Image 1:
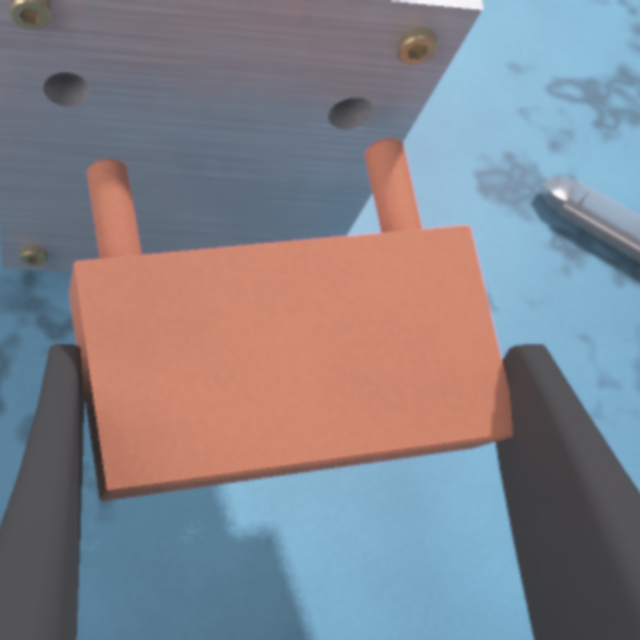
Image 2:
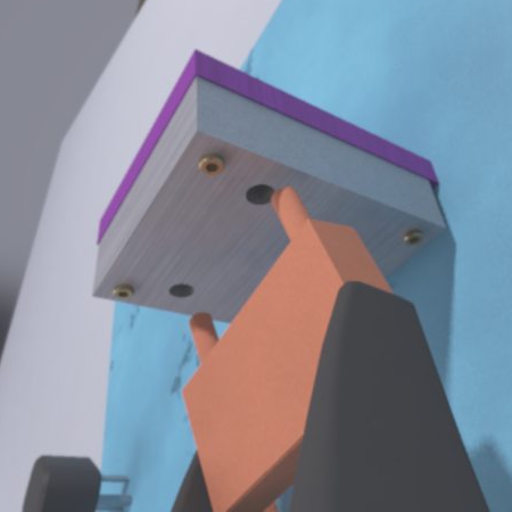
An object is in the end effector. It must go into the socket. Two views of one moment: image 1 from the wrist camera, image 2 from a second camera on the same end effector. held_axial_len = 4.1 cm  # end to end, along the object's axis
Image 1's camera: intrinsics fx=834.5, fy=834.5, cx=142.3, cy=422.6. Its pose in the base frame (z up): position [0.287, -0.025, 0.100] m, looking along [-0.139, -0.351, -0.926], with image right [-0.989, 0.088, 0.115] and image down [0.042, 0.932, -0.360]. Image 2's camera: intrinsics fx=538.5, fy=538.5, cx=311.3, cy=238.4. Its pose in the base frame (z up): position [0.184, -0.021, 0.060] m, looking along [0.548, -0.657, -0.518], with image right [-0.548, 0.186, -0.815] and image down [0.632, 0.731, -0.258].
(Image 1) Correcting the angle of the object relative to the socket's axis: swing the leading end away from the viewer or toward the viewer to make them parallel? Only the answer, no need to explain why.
Away
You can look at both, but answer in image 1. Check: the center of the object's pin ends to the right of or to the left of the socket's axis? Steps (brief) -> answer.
Leading end at (248, 155), socket at (211, 102)
Gap along the axis ≈ 6.5 mm
Pushed straight in, it lands at (246, 115)
Its miss has a component of 34.2 px to the right
Scale that way ≈ 7.69 px/mm
Offset = 34.2 / 7.69 = 4.4 mm
Final answer: Right
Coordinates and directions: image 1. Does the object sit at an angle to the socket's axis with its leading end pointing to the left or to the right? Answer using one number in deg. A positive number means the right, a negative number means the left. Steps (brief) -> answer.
Leading end at (248, 155)
30 mm back along its center line: (290, 379)
If it were straight, that would be at (260, 365)
The difference has a component of 31.8 px to the right
At about 8.43 px/mm, that's 31.8 / 8.43 = 3.8 mm
Its tail end leans asin(3.8 / 30) = 7° that way, so its leading end points to the left
Final answer: -7
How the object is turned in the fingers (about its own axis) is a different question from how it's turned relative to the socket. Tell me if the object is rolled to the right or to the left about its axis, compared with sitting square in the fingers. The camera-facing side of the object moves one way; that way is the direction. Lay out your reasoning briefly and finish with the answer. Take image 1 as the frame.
Across its leading end, its midline runs from (86, 167) to (400, 144)
Square in the fingers, that would run from (86, 178) to (408, 132)
So it's rolled about 8° to the right
Final answer: Right
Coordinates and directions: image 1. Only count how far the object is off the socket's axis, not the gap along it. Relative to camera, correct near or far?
Near
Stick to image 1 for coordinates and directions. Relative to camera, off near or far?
Far
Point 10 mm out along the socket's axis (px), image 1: (213, 165)
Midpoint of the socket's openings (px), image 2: (217, 247)
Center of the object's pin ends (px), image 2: (237, 261)
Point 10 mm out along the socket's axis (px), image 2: (218, 285)
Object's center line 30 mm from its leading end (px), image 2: (288, 387)
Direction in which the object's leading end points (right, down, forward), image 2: [-0.38, -0.71, 0.60]
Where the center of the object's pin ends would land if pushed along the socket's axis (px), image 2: (236, 236)
